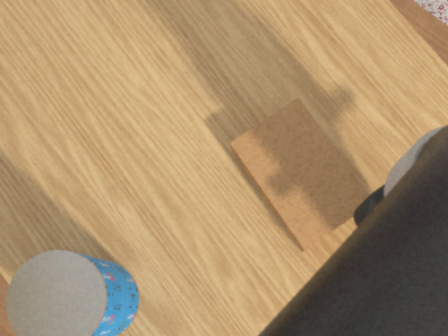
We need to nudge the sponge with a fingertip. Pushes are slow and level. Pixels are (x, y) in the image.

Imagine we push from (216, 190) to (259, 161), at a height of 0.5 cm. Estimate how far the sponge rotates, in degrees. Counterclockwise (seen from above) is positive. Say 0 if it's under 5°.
-19
